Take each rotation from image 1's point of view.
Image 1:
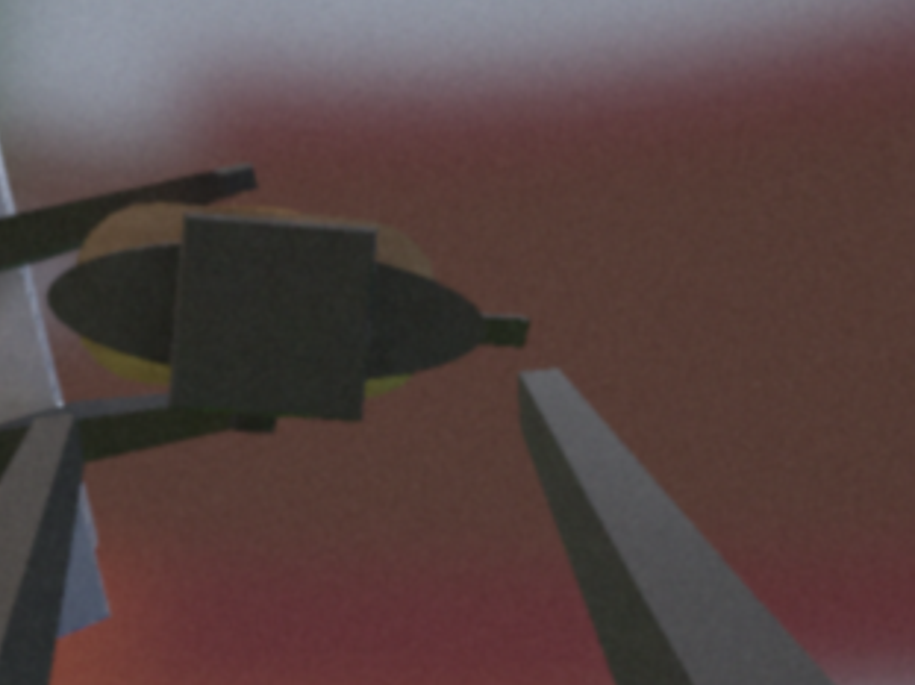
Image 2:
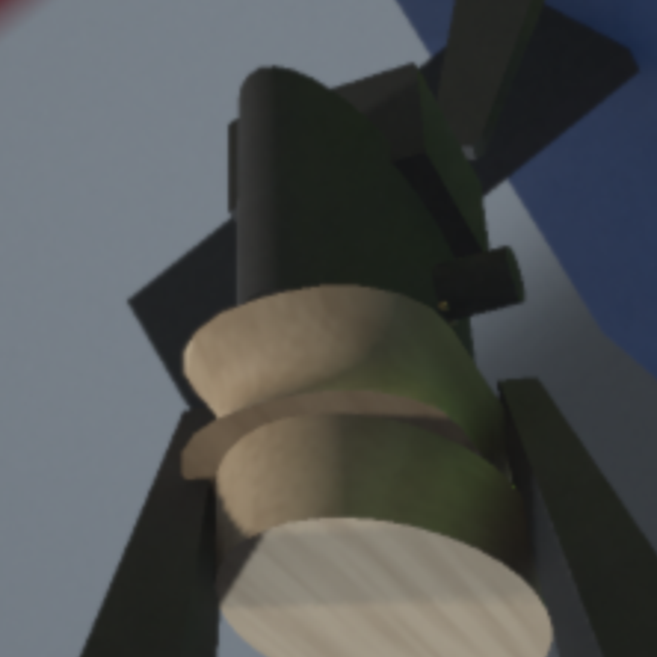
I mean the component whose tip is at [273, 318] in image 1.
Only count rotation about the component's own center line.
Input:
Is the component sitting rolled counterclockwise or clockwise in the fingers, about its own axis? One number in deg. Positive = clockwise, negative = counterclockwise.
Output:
+19
